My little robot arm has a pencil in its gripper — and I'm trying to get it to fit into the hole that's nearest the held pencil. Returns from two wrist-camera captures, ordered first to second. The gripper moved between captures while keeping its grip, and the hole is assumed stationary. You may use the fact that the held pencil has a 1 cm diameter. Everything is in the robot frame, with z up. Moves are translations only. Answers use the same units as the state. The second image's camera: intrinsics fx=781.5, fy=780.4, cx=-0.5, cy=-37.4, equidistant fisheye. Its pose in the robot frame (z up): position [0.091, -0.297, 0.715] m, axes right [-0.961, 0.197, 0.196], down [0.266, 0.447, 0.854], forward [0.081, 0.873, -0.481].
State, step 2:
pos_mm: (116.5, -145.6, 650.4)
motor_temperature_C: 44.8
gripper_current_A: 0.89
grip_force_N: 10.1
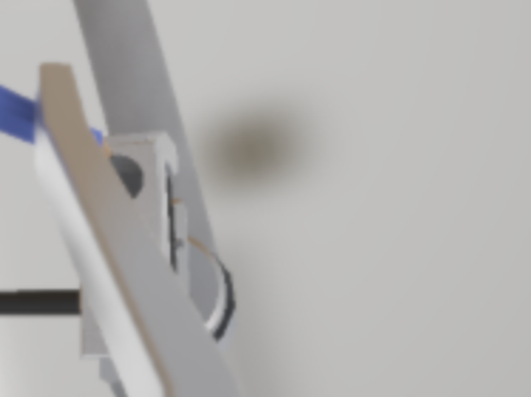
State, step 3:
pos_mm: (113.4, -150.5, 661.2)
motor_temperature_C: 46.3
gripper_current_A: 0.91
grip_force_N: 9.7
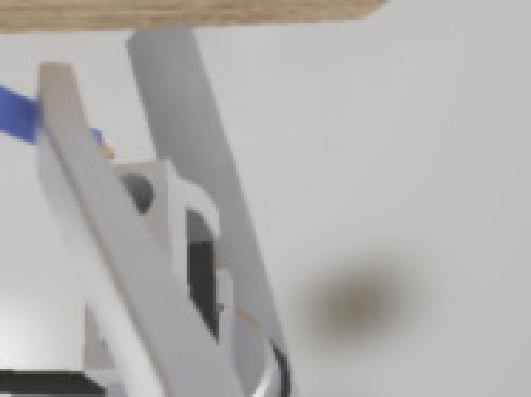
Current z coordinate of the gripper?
661.2 mm
